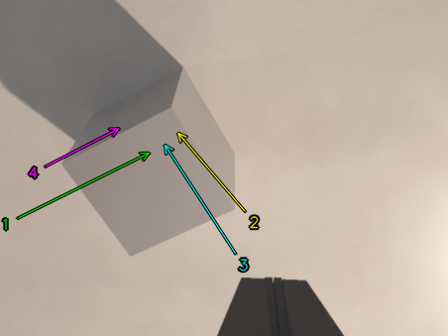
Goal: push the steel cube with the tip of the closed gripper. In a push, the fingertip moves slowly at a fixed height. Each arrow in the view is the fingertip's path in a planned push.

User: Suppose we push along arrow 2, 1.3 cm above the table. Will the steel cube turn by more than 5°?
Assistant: Yes
